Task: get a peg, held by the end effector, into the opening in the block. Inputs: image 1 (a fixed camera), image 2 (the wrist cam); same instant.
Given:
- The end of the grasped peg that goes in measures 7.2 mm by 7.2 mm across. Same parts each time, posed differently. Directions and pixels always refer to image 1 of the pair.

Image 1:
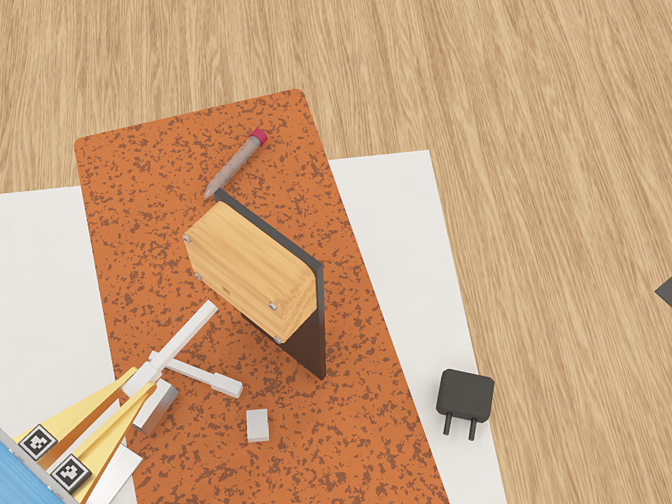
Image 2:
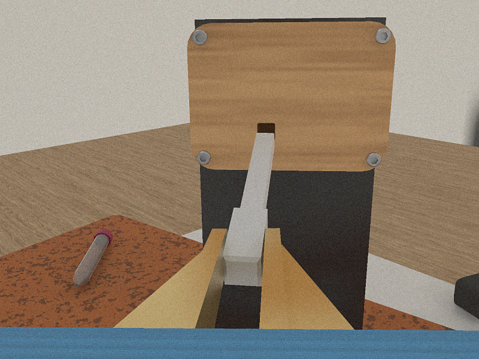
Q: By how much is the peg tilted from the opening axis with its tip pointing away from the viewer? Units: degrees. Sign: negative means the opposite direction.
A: -13
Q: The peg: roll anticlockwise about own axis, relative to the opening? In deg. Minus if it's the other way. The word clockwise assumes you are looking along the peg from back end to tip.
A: 0
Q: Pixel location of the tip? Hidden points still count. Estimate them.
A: (213, 304)
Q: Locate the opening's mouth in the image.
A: (226, 290)
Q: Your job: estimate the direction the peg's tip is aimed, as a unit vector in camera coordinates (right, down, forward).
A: [0.66, -0.73, 0.15]
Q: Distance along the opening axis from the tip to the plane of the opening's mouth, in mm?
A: 11.9 mm

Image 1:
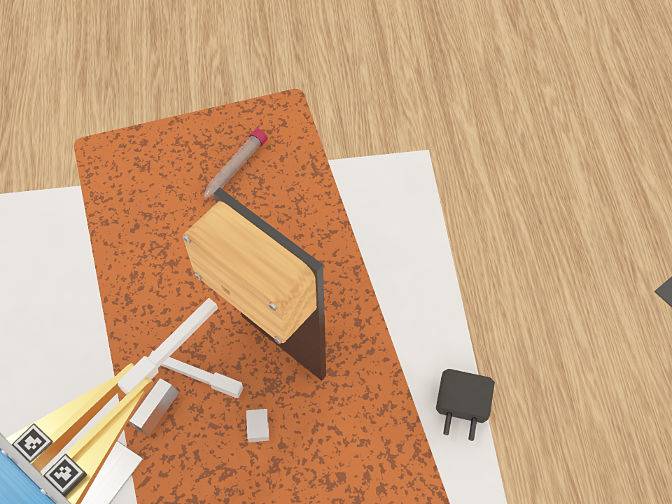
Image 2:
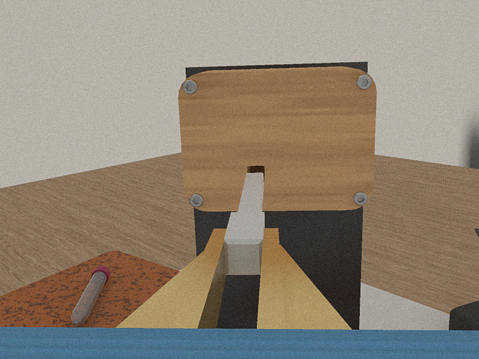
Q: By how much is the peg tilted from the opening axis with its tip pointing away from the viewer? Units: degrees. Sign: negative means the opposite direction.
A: 0
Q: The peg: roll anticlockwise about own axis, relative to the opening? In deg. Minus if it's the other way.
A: 0
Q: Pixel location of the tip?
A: (213, 303)
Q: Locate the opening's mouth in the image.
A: (226, 290)
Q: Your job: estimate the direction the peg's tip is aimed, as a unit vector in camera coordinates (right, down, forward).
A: [0.64, -0.67, 0.38]
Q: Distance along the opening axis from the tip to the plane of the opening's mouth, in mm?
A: 11.8 mm

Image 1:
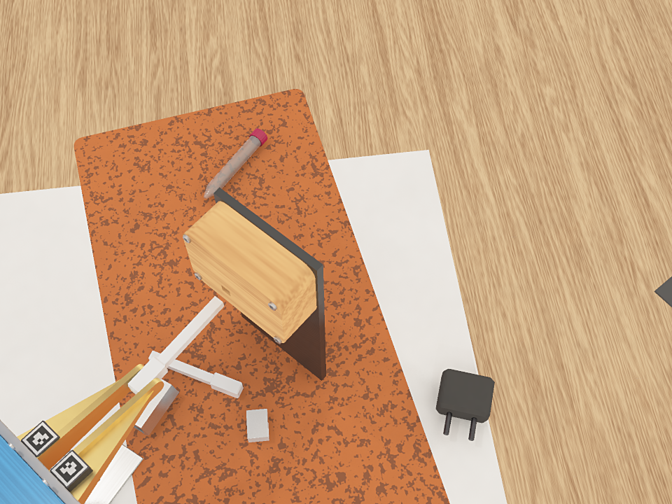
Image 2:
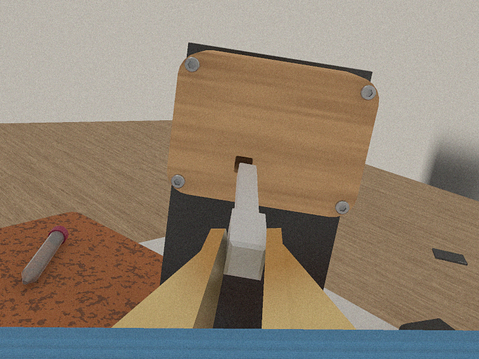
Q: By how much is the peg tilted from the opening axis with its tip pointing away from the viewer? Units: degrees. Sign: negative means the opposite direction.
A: -1
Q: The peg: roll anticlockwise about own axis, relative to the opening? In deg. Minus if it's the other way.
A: -1
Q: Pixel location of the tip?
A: (219, 301)
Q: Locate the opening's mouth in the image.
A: (226, 290)
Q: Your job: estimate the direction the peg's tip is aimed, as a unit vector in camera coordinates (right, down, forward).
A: [0.62, -0.70, 0.36]
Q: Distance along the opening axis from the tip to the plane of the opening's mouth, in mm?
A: 8.0 mm

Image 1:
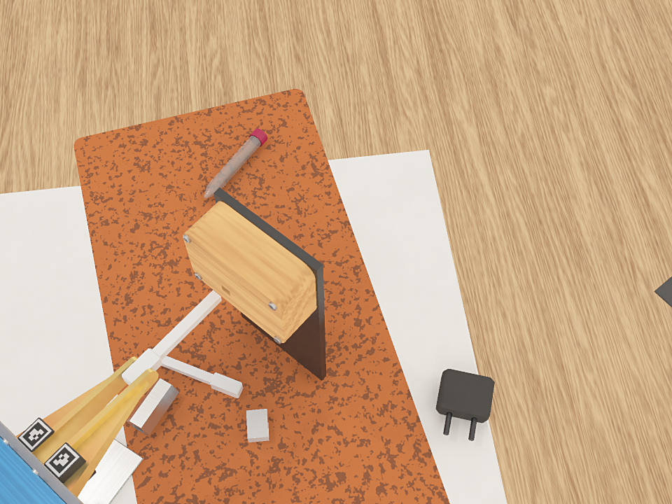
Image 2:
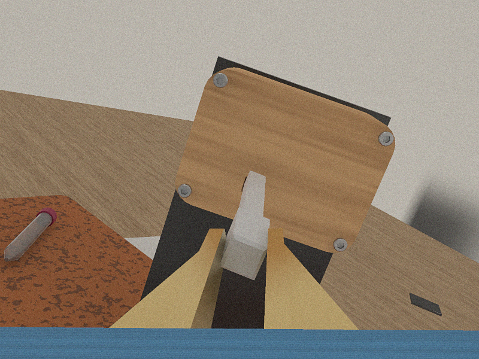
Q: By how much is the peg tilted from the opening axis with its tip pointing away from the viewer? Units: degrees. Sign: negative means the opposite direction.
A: 0
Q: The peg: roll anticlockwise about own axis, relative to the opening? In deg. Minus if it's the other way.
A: -3
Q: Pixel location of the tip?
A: (217, 295)
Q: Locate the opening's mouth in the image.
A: (226, 290)
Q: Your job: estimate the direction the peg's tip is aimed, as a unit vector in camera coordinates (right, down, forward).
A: [0.64, -0.67, 0.38]
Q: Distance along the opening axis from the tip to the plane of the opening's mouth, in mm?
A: 7.4 mm

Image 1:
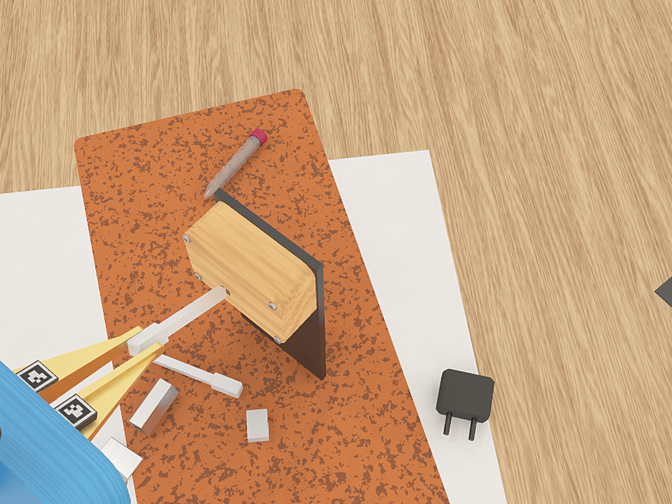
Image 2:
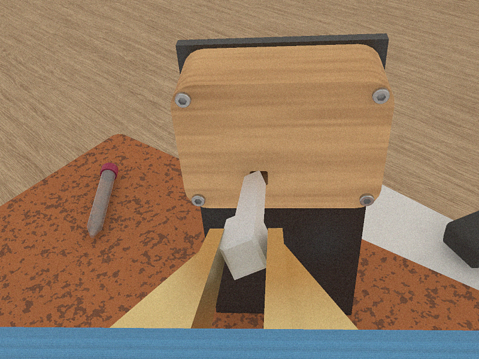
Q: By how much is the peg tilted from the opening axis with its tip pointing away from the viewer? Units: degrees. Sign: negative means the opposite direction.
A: 23
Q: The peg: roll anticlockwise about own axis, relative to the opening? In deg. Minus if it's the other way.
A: 23
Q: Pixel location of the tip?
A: (222, 291)
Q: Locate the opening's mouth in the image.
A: (226, 290)
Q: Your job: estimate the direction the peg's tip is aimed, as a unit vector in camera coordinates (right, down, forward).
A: [0.57, -0.41, 0.71]
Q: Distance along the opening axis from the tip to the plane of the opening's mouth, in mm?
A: 2.0 mm

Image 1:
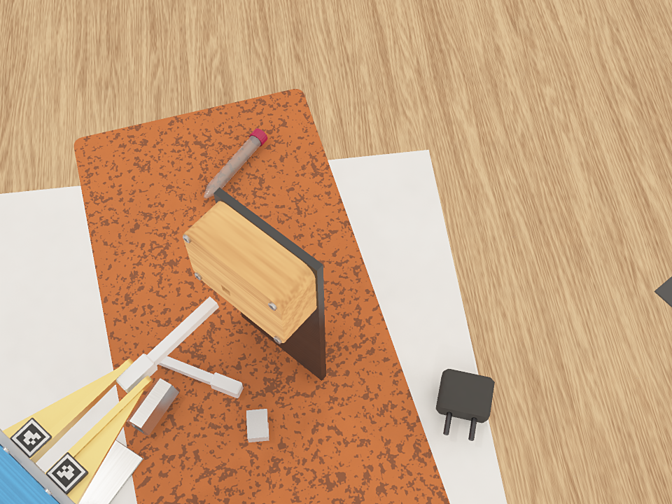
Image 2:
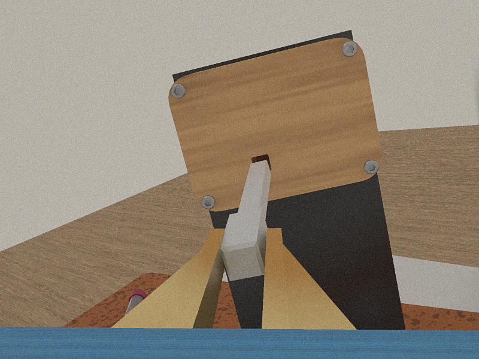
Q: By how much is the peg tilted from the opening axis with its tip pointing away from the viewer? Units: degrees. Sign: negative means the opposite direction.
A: -5
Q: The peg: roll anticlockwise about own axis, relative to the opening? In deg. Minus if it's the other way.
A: 1
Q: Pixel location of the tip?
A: (214, 301)
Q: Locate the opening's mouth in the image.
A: (226, 290)
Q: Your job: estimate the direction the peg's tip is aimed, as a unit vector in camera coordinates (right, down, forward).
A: [0.69, -0.66, 0.30]
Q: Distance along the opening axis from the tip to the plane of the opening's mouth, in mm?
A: 10.7 mm
